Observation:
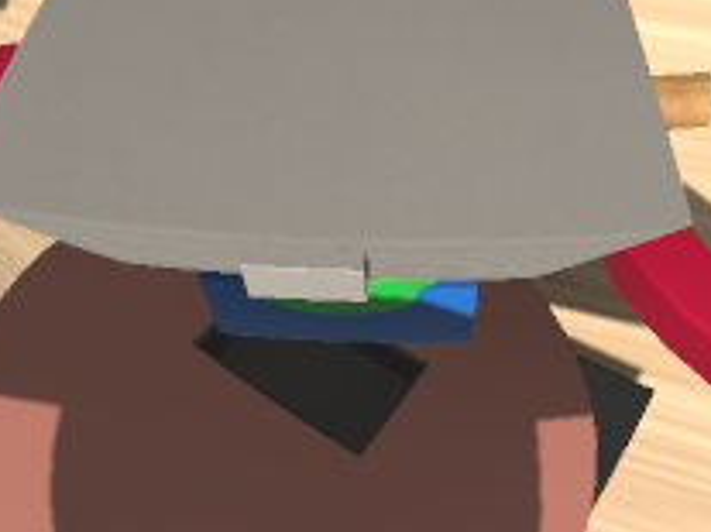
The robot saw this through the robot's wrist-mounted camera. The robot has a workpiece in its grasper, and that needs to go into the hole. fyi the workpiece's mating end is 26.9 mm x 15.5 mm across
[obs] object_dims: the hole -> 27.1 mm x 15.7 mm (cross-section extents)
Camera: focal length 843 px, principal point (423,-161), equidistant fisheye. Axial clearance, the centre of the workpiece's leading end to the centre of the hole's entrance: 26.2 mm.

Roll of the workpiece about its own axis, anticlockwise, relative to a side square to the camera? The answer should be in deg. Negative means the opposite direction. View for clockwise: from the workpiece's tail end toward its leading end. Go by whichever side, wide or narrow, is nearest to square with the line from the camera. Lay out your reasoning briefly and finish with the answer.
Across its leading end, its midline runs from (236,280) to (462,286)
Square to the camera, that would run from (235,295) to (460,271)
So it's rolled about 9° clockwise
Answer: -9
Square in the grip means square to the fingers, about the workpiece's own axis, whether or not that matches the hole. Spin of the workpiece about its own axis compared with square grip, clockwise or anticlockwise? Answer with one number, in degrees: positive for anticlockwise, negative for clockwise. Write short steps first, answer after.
Across its leading end, its midline runs from (236,280) to (462,286)
Square in the fingers, that would run from (236,280) to (462,286)
So it's rolled about 0°
Answer: 0
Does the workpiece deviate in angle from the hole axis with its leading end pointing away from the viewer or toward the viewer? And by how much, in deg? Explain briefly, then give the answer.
If it were straight, the workpiece would be seen about 27° from end-on
It's seen about 32° from end-on
Its tail end leans 32 - 27 = 5° away from the viewer, so its leading end points toward the viewer
Answer: Toward, 5 deg
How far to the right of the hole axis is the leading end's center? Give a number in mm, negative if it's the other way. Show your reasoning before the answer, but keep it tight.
Leading end at (348,286), hole at (309,356)
Gap along the axis ≈ 26.2 mm
Pushed straight in, it lands at (354,368)
Its miss has a component of 43.4 px to the right
Scale that way ≈ 7.28 px/mm
Offset = 43.4 / 7.28 = 6.0 mm
Answer: 6.0
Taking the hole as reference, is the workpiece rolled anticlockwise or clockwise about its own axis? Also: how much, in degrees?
Anticlockwise, 32 deg
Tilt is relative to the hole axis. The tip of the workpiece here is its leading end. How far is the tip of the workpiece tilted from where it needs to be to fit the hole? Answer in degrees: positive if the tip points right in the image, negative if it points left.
+2°
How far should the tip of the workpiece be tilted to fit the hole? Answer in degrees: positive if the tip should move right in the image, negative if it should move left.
-2°
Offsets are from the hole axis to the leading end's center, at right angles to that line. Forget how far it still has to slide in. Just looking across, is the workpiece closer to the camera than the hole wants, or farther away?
closer
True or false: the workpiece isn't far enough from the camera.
True
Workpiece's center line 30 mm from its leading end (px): (327,108)
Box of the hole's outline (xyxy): [198, 270, 422, 450]
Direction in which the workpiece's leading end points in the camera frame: [0.00, 0.88, 0.47]
